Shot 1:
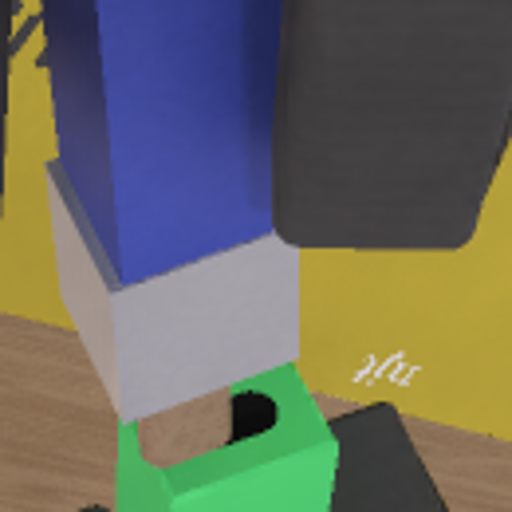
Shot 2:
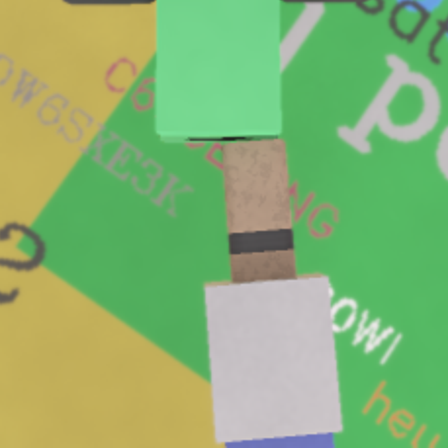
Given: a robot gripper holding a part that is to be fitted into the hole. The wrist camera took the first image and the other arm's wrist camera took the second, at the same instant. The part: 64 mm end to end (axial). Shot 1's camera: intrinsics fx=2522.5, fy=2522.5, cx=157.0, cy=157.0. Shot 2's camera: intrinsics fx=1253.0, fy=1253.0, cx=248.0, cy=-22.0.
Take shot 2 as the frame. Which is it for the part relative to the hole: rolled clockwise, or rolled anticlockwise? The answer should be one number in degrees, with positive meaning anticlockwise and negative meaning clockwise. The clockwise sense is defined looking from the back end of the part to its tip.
-1
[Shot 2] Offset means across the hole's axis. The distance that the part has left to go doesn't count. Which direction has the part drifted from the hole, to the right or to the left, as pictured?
It has drifted to the right.
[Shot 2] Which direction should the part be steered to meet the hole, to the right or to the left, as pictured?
It should be steered to the left.
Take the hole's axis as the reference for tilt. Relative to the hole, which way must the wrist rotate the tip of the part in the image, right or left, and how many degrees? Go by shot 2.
Right, 4 degrees
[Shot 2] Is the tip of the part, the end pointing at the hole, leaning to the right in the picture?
No
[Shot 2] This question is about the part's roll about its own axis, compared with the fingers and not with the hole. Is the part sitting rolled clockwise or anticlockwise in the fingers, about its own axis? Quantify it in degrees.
anticlockwise, 24°
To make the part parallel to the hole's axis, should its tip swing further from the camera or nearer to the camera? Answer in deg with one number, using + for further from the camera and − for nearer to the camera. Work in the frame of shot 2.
1
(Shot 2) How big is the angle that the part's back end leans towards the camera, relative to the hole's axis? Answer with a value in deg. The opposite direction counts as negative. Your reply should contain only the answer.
-1
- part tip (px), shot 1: (186, 440)
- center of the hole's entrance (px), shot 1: (229, 420)
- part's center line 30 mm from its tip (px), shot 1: (166, 137)
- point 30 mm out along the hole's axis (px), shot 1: (259, 112)
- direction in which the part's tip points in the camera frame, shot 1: [0.04, 0.61, 0.79]
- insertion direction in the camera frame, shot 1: [-0.03, 0.62, 0.79]
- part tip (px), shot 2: (252, 141)
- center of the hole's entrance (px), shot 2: (218, 139)
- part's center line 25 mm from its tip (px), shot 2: (276, 426)
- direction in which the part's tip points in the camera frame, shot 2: [-0.08, -0.98, 0.19]
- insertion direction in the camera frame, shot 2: [-0.01, -0.98, 0.21]
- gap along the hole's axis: 0 mm
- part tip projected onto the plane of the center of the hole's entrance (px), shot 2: (252, 138)
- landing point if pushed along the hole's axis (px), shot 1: (185, 443)
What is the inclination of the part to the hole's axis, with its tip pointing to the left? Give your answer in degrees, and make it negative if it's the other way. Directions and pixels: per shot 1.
-4
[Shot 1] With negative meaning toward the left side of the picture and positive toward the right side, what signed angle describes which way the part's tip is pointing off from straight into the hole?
+4°
